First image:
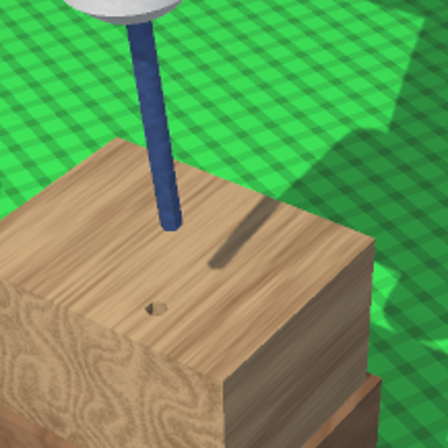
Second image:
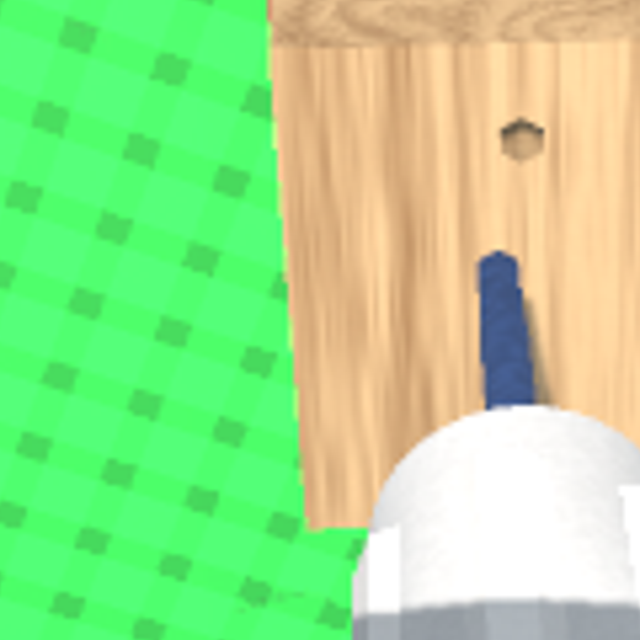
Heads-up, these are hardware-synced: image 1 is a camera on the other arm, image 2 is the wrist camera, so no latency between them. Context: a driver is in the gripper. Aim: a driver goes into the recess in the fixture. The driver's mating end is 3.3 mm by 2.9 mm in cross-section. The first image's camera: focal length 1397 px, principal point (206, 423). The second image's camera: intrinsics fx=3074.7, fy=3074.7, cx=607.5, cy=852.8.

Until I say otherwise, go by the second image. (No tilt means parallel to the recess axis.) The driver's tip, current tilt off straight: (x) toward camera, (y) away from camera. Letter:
y
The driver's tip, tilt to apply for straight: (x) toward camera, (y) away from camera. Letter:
x
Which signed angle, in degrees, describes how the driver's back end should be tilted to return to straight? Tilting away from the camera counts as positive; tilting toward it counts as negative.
+6°
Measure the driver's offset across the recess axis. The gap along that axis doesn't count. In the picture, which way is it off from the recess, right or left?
left
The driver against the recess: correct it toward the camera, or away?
toward the camera
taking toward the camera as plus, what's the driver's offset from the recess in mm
-2 mm
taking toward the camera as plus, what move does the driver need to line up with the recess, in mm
+2 mm
